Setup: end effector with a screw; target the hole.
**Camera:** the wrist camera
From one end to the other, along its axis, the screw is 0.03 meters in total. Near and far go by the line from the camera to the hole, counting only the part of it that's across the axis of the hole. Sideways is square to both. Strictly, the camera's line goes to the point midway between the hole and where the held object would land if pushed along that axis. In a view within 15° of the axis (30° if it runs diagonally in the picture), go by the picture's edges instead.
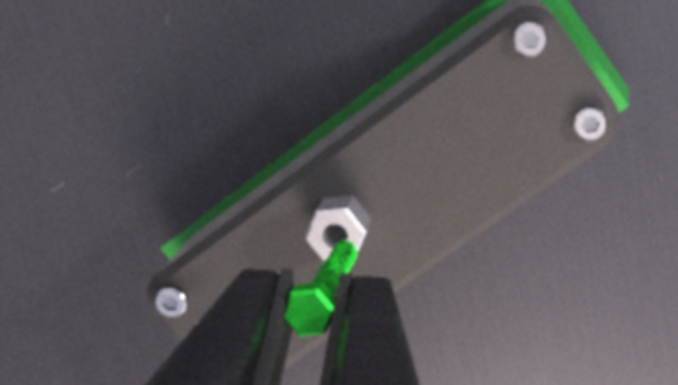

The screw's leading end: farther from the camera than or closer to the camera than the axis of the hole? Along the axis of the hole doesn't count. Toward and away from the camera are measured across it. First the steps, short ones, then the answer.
Tip at (345, 252), hole at (335, 236)
Gap along the axis ≈ 10.3 mm
Pushed straight in, it lands at (353, 233)
Its miss has a component of 10.2 px closer to the camera
Scale that way ≈ 5.55 px/mm
Offset = 10.2 / 5.55 = 1.8 mm
So: closer
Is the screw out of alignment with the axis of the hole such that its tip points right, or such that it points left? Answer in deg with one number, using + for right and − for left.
3
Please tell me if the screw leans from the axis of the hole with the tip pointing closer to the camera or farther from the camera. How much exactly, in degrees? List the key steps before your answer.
If it were straight, the screw would be seen about 20° from end-on
It's seen about 18° from end-on
Its rear end leans 20 - 18 = 2° closer to the camera, so its tip points farther from the camera
So: 2° farther
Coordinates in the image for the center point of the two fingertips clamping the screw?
(318, 292)
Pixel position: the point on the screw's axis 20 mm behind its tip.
(322, 289)
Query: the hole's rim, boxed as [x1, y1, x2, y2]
[322, 223, 347, 248]
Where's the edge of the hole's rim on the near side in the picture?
(340, 225)
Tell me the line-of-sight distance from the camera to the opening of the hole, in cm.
17.3 cm
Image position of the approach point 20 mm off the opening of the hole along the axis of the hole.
(316, 275)
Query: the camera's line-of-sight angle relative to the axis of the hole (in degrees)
19
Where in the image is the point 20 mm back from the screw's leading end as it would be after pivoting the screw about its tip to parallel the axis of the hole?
(326, 295)
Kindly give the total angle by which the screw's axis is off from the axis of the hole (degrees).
3
